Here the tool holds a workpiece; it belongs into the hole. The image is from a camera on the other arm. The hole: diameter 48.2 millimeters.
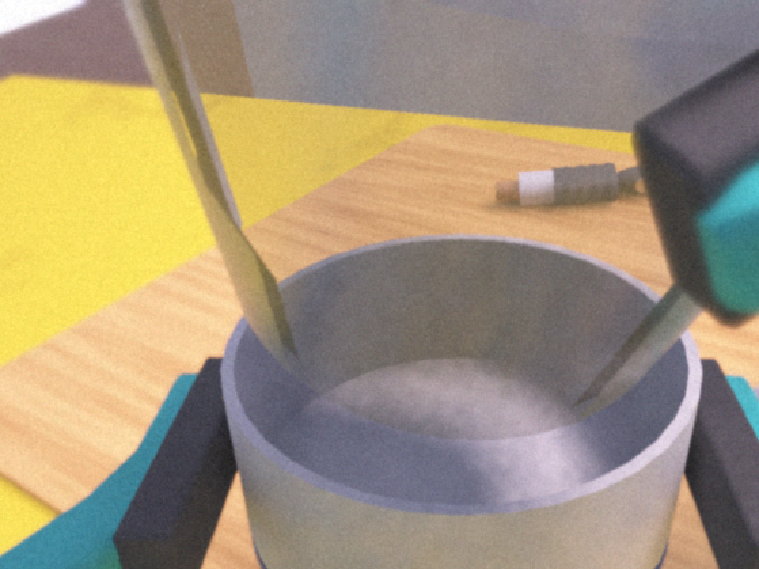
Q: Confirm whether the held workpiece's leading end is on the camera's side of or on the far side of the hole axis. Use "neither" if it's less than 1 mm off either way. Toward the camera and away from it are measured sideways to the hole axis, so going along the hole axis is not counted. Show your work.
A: Leading end at (455, 255), hole at (459, 346)
Gap along the axis ≈ 11.4 mm
Pushed straight in, it lands at (455, 349)
Its miss has a component of 2.9 px towards the camera
Scale that way ≈ 5.36 px/mm
Offset = 2.9 / 5.36 = 0.5 mm
Answer: neither
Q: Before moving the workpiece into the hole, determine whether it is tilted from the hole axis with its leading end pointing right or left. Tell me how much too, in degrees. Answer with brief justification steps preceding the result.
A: Leading end at (455, 255)
20 mm back along its center line: (489, 81)
If it were straight, that would be at (456, 48)
The difference has a component of 33.3 px right
At about 11.95 px/mm, that's 33.3 / 11.95 = 2.8 mm
Its tail end leans asin(2.8 / 20) = 8° that way, so its leading end points left
Answer: 8° left
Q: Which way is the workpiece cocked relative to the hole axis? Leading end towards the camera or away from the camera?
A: away
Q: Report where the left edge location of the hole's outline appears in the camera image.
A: (237, 346)
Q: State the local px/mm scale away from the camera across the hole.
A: 5.3
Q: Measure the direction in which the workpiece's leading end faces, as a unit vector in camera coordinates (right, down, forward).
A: [-0.12, 0.58, 0.81]
